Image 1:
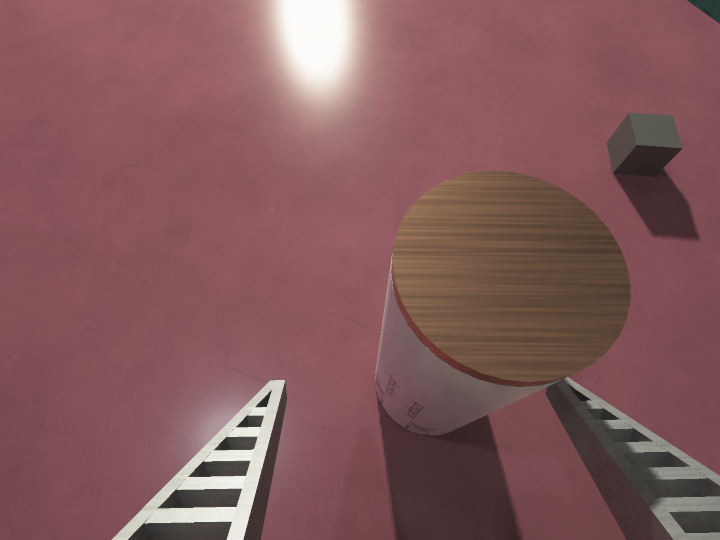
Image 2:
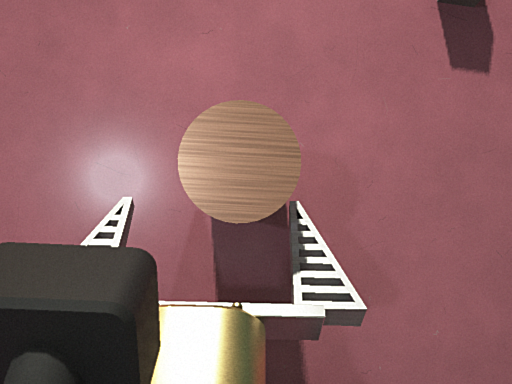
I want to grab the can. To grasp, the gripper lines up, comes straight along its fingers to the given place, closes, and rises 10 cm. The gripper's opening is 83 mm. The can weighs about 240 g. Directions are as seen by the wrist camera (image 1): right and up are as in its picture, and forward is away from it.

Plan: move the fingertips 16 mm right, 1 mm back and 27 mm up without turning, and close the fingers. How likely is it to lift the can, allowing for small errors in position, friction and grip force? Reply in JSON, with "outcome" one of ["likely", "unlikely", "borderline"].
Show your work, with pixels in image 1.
Open fingertips: (335, 306) and (598, 301)
Their height above the table: 96 mm
Way in: clear.
The fingers overlap it by 44 mm from their tips.
Width at the pads: 52 mm
Once gripped, the pads press on it head-on.
Weight: about 240 g
Center of mass: (451, 344)
The pads can hold that.
Answer: {"outcome": "likely"}
